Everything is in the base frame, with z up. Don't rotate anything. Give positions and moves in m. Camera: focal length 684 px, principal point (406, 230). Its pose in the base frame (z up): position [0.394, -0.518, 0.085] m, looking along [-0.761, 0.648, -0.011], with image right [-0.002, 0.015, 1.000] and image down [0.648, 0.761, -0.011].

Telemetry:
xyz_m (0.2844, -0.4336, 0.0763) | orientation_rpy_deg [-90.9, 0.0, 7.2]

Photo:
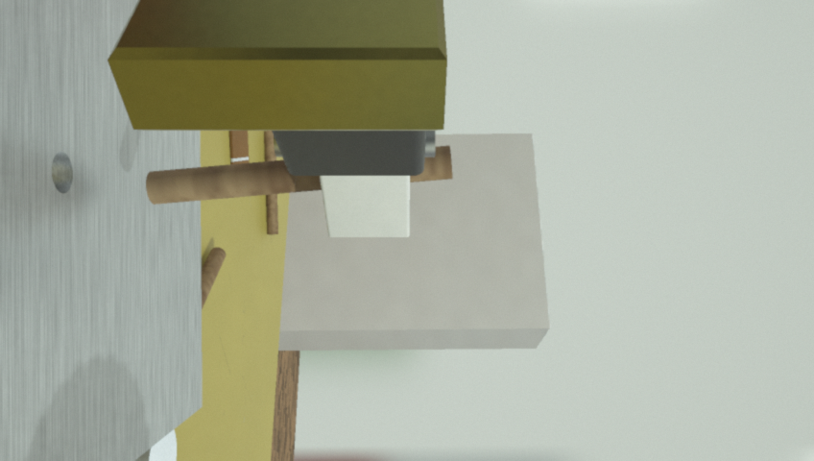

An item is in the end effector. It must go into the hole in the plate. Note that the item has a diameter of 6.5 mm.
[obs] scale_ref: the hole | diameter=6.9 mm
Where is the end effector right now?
(0.2844, -0.4336, 0.0763)

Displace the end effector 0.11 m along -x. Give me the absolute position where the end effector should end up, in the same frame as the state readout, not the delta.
(0.1744, -0.4336, 0.0763)

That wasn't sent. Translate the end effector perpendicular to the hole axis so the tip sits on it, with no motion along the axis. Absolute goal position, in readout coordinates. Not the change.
(0.2994, -0.4481, 0.0763)
